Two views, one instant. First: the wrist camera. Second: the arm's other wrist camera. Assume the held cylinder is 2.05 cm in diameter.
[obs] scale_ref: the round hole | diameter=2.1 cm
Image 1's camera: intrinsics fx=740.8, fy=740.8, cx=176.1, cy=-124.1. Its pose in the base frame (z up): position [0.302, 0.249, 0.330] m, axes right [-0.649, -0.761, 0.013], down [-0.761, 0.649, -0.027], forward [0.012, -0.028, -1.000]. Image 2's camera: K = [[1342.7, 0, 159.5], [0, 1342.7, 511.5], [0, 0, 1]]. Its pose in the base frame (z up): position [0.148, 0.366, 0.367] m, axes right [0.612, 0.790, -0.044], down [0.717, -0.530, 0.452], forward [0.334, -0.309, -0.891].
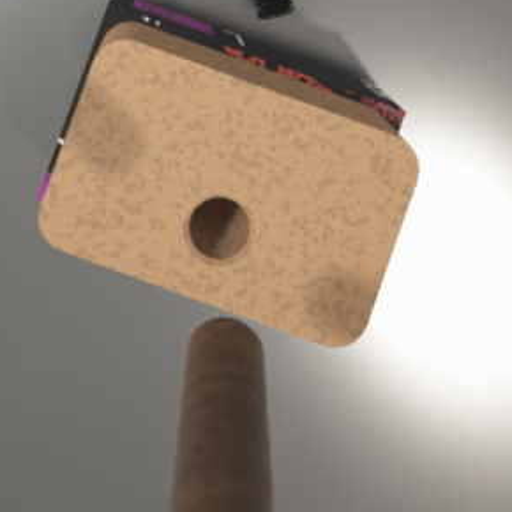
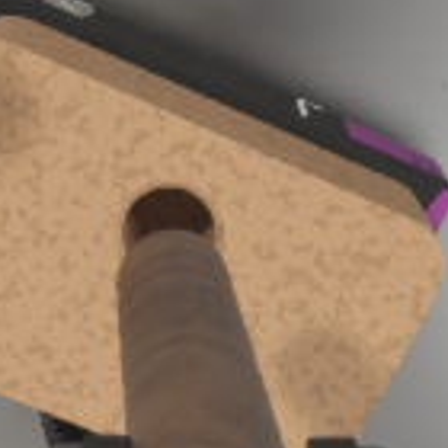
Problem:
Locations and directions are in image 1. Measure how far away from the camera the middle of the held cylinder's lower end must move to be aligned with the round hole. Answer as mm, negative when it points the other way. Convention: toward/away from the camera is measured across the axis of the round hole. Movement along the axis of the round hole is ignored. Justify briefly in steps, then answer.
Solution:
Image 1: tip at [225, 356], round hole at [219, 230]
Image 2: tip at [172, 285], round hole at [168, 236]
Let g be the gap along the axis, d the offset away from image 1's camera, and s the offset to the right in image 1
s ≈ -3.6 mm
In image 1 it looks 29.6 mm out along the axis: 0.41 g + 0.91 d + 0.01 s = 29.6
In image 2 it looks 8.5 mm out along the axis: 0.27 g - 0.94 d + 0.22 s = 8.5
Solving: g = 57.5 mm, d = 6.6 mm
Final answer: -6.6
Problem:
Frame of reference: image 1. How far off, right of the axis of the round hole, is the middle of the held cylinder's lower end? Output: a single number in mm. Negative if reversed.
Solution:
-3.6
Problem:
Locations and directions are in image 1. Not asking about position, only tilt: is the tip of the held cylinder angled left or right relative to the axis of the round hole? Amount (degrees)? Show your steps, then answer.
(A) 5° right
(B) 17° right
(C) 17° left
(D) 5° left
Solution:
Tip at [225, 356]
30 mm back along its center line: [223, 441]
If it were straight, that would be at [236, 441]
The difference has a component of 12.7 px left
At about 4.54 px/mm, that's 12.7 / 4.54 = 2.8 mm
Its rear end leans asin(2.8 / 30) = 5° that way, so its tip points right
Final answer: A
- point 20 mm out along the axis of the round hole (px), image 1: [224, 259]
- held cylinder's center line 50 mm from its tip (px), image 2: [192, 389]
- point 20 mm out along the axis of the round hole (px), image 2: [164, 262]
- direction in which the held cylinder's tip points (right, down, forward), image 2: [-0.05, -0.45, 0.89]
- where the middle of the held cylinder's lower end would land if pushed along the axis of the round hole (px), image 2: [182, 205]
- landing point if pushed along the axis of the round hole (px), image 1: [211, 251]
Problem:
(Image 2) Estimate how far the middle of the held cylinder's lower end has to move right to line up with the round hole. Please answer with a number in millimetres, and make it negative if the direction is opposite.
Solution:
-3.0
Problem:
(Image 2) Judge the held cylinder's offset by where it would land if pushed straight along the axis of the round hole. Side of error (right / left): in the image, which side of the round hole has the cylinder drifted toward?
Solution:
Right
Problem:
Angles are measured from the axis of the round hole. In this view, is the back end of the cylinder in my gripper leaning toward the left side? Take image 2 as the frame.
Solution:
No
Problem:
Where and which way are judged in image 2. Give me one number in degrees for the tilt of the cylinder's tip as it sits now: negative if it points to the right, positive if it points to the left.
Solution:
+5°
